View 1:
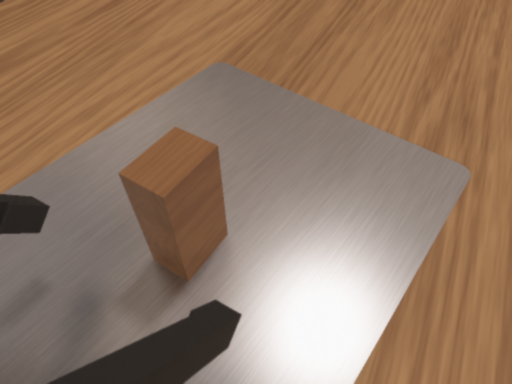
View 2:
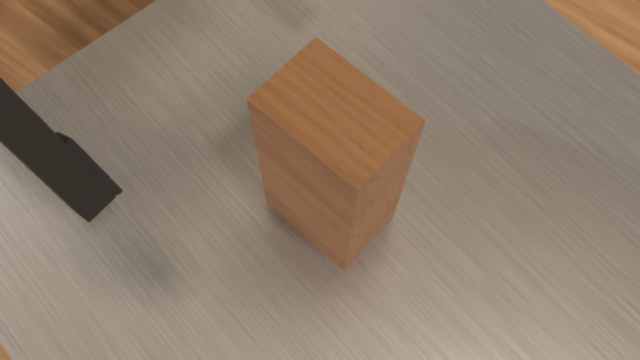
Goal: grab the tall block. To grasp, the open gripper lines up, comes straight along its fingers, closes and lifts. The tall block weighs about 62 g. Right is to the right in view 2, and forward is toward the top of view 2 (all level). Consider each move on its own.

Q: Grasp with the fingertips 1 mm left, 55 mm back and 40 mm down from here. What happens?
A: A finger hits the tall block on the way in.

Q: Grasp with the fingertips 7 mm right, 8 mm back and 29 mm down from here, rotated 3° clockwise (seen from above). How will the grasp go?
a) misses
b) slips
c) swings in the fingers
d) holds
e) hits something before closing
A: a

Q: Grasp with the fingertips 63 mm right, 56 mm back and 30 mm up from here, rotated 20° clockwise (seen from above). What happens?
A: It slips out of the fingers as they lift.

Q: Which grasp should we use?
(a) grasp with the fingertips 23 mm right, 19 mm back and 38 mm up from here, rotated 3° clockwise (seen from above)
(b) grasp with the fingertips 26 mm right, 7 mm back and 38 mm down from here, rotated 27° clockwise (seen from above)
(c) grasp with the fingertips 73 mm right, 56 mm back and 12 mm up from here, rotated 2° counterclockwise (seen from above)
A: (c)

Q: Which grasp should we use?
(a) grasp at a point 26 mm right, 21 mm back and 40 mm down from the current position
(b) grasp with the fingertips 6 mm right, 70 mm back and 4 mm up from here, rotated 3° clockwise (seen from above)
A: (a)

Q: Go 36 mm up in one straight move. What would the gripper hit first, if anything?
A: Nothing

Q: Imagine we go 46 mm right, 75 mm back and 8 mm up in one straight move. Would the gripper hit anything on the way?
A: No

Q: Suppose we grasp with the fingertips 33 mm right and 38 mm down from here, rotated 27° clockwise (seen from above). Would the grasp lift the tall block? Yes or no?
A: No
